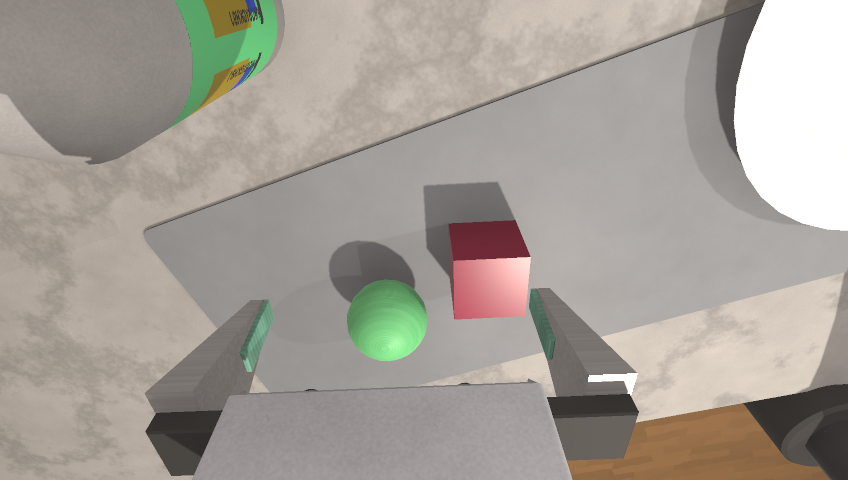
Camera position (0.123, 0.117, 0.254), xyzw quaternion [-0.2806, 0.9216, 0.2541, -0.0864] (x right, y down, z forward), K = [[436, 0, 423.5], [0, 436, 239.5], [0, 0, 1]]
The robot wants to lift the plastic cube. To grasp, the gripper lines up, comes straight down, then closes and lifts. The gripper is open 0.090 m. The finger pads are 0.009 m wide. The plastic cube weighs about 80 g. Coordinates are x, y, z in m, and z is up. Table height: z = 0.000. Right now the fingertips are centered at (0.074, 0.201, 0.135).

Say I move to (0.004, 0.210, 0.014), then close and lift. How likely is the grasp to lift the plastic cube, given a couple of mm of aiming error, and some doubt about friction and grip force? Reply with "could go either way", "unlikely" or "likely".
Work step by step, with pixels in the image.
Open fingertips: (420, 240) and (559, 235)
Their height above the table: 0.014 m
Way in: clear.
The fingers overlap it by 0.031 m from their tips.
Width at the pads: 0.044 m
Once gripped, the pads press on it head-on.
Weight: about 80 g
Center of mass: (485, 268), 0.018 m horizontally from the middle of where it's gripped
The pads can hold that.
Answer: likely

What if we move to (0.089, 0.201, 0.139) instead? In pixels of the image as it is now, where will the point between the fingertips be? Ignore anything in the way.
(359, 290)

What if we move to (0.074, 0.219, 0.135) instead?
(374, 334)

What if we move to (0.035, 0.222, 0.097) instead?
(448, 315)

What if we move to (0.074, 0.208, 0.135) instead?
(390, 315)

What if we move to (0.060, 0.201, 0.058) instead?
(426, 217)

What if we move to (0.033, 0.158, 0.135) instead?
(571, 270)

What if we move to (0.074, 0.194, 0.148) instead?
(410, 316)

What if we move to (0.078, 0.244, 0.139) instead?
(328, 379)
